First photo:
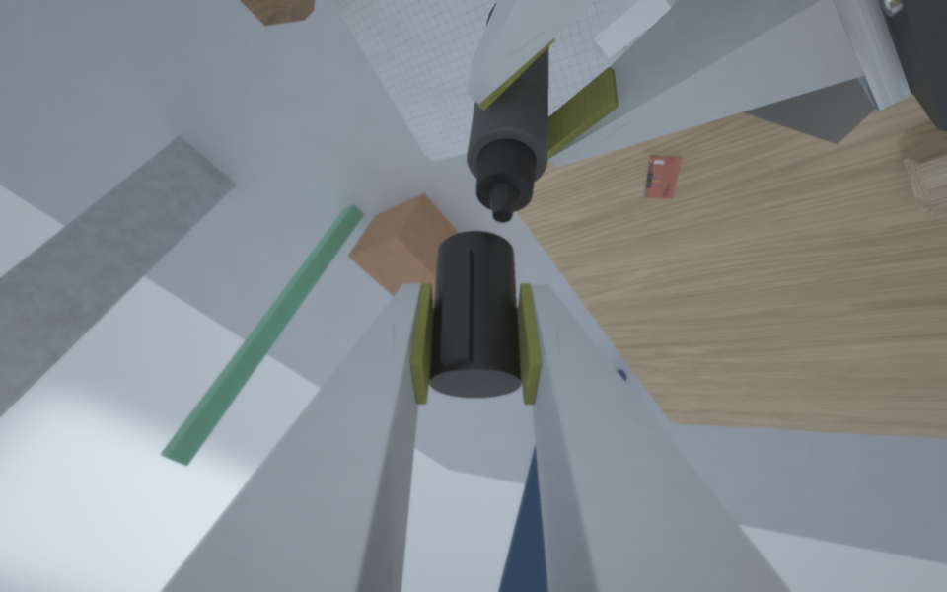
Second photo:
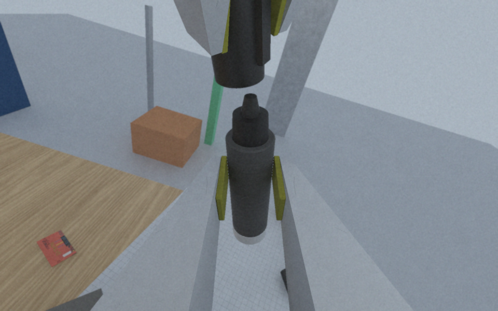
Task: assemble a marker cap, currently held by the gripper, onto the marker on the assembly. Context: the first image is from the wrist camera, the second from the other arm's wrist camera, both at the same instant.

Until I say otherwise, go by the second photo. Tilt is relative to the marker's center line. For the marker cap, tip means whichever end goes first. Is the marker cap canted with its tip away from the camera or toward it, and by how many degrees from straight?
Tip away from the camera, 4°
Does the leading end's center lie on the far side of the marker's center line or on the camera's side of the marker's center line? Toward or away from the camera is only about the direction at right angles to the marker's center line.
Far side
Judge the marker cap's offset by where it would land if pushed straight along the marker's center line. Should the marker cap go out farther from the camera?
No
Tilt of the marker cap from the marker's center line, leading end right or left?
Right
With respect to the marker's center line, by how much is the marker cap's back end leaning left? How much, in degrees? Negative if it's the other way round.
4
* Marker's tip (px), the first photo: (502, 216)
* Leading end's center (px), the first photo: (475, 254)
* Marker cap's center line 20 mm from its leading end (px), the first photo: (475, 321)
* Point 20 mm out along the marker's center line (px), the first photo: (496, 289)
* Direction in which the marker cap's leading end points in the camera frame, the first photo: [0.00, -0.86, 0.50]
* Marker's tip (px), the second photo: (250, 96)
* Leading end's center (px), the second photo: (239, 76)
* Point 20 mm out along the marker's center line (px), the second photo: (250, 34)
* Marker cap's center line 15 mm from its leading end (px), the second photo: (236, 37)
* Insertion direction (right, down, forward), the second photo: [0.00, 0.76, 0.65]
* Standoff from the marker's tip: 1.4 mm
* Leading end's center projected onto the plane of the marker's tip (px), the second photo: (239, 80)
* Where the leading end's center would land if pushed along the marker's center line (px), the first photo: (476, 250)
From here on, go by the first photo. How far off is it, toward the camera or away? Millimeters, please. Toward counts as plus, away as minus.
-14.6 mm
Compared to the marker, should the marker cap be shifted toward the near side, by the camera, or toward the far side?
Toward the near side, 14.6 mm.
